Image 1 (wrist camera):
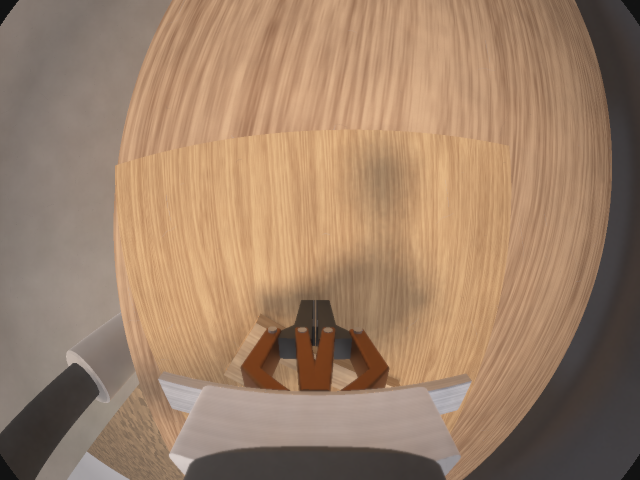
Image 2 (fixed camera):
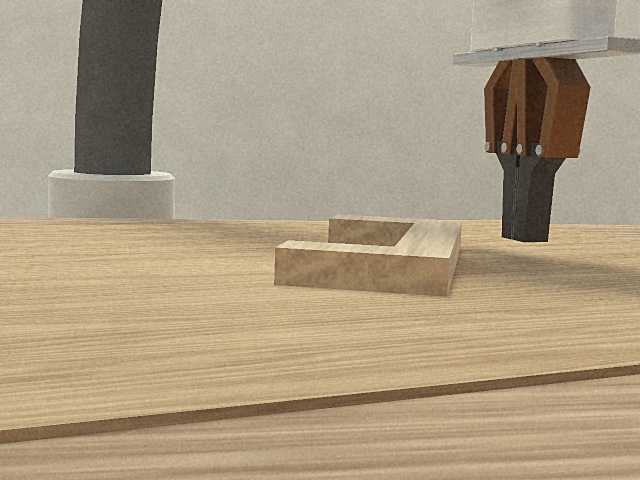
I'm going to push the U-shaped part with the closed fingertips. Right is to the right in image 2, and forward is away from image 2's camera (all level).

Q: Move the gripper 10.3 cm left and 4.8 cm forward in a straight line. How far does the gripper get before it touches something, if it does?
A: About 2.1 cm
